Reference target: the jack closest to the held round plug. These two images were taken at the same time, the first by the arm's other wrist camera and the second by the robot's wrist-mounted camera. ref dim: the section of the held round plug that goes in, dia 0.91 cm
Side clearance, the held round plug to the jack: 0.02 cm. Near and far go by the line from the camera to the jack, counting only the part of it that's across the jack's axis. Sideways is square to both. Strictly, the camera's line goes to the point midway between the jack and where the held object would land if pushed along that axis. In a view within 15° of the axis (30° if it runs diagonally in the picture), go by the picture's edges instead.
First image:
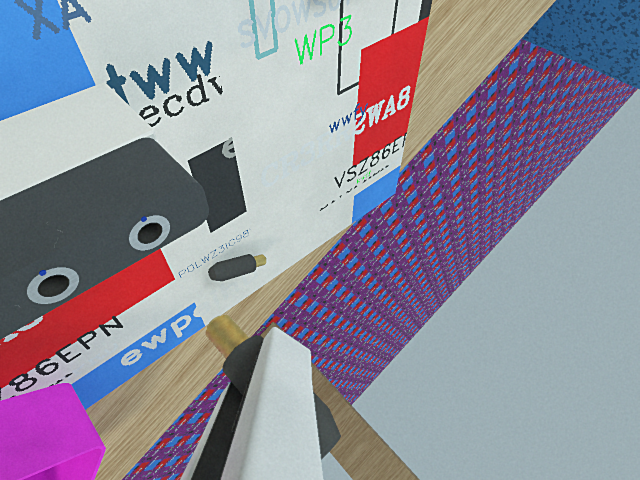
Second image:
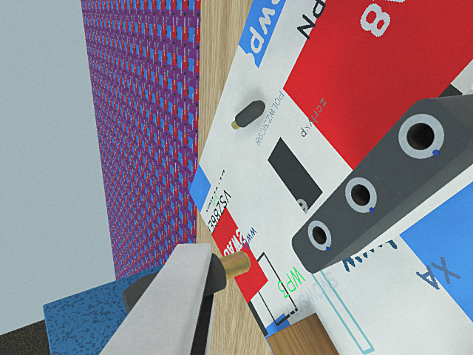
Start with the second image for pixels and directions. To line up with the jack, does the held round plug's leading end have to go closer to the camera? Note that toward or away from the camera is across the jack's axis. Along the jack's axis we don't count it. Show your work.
The second image: leading end at x=246, y=260, jack at x=319, y=235
The first image: leading end at x=215, y=323, jack at x=150, y=233
Let g be the gap along the axis, d the offset away from the second image's camera, and s the offset downward in the second image
s ≈ -1.6 mm
In the second image it looks 31.8 mm out along the axis: 0.73 g + 0.68 d = 31.8
In the first image it looks -2.3 mm across the axis (right is positive): 0.89 d + 0.45 s = -2.3
Solving: g = 45.2 mm, d = -1.8 mm
=> No
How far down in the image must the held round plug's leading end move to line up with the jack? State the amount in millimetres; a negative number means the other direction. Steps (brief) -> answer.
Leading end at x=246, y=260, jack at x=319, y=235
Gap along the axis ≈ 45.0 mm
Pushed straight in, it lands at x=320, y=231
Its miss has a component of 3.3 px up in the image
Scale that way ≈ 2.07 px/mm
Offset = 3.3 / 2.07 = 1.6 mm
=> 1.6
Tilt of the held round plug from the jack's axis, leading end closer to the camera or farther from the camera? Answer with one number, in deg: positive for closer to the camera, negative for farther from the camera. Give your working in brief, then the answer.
If it were straight, the held round plug would be seen about 61° from end-on
It's seen about 63° from end-on
Its tail end leans 63 - 61 = 2° farther from the camera, so its leading end points closer to the camera
=> 2
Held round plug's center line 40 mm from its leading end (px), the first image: x=302, y=421
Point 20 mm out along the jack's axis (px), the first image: x=179, y=267
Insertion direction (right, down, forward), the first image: [-0.66, -0.60, 0.45]
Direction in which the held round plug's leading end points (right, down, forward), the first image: [-0.69, -0.59, 0.43]
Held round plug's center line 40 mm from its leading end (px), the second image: x=153, y=295
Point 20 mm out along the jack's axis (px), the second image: x=289, y=247
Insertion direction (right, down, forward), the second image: [0.83, -0.19, 0.52]
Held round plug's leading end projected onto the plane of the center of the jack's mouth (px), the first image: x=145, y=238
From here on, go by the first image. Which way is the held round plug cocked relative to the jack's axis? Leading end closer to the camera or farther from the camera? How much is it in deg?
Closer, 1°
